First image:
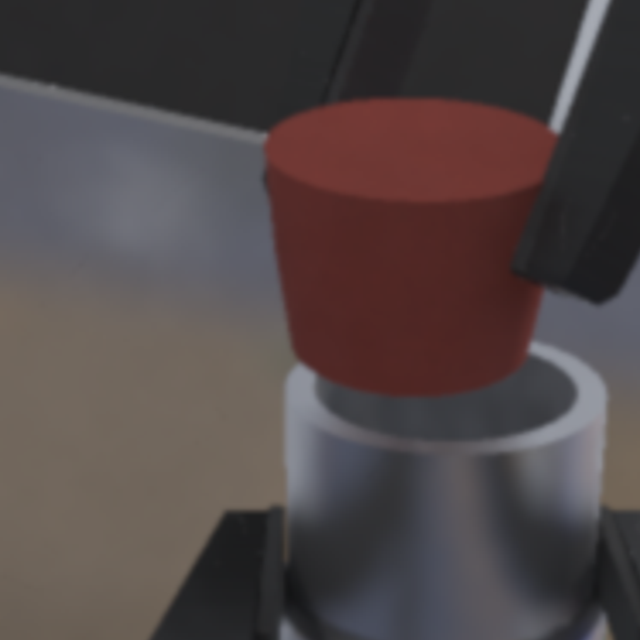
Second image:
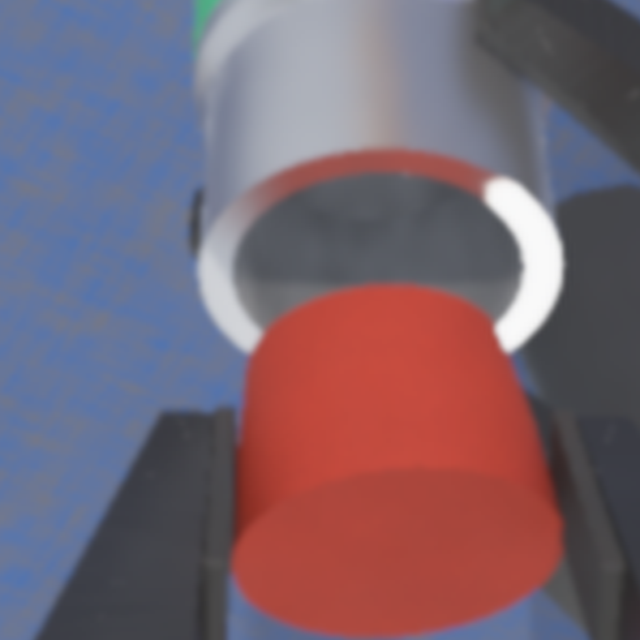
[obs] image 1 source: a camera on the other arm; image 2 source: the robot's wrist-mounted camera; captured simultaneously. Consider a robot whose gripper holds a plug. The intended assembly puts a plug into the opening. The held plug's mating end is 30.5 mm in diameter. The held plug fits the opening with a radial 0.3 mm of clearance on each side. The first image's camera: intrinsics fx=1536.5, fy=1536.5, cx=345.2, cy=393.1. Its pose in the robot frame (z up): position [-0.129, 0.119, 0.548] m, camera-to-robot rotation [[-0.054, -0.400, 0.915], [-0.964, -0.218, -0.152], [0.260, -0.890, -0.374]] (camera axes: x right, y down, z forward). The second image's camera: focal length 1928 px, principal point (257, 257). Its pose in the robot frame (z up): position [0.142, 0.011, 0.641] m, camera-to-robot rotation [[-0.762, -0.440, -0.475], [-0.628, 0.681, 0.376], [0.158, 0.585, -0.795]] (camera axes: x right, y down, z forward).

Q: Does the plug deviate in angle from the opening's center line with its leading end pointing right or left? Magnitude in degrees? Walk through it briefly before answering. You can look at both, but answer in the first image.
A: Leading end at (409, 340)
20 mm back along its center line: (415, 172)
If it were straight, that would be at (412, 167)
The difference has a component of 2.9 px right
At about 9.32 px/mm, that's 2.9 / 9.32 = 0.3 mm
Its tail end leans asin(0.3 / 20) = 1° that way, so its leading end points left
=> Left, 1°
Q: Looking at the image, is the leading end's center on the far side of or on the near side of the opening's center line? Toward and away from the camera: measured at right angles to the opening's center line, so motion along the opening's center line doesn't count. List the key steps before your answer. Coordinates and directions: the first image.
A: The first image: leading end at (409, 340), opening at (445, 386)
The second image: leading end at (375, 365), opening at (378, 276)
Let g be the gap along the axis, d the offset away from the first image's camera, and s the offset to the right in the first image
s ≈ -4.2 mm
In the first image it looks 5.1 mm out along the axis: 0.92 g + 0.39 d = 5.1
In the second image it looks 9.3 mm out along the axis: 0.75 g - 0.52 d - 0.42 s = 9.3
Solving: g = 7.3 mm, d = -4.0 mm
=> Near side
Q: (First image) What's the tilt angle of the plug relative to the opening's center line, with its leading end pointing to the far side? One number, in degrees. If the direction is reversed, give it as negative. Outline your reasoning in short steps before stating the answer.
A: Leading end at (409, 340)
20 mm back along its center line: (415, 172)
If it were straight, that would be at (412, 167)
The difference has a component of 4.5 px to the near side
At about 2.42 px/mm, that's 4.5 / 2.42 = 1.9 mm
Its tail end leans asin(1.9 / 20) = 5° that way, so its leading end points to the far side
=> 5
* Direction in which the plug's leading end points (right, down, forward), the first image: [-0.01, 0.88, 0.48]
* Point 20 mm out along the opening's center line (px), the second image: (384, 428)
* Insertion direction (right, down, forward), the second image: [0.02, -0.74, 0.67]
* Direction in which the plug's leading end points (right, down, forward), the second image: [-0.06, -0.77, 0.63]
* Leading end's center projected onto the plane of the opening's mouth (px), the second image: (373, 312)
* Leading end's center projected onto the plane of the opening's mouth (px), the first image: (408, 399)
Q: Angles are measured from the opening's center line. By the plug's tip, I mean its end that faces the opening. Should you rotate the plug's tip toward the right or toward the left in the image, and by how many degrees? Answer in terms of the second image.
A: Toward the right, 4°
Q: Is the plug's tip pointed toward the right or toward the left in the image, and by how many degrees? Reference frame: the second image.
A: Toward the left, 4°
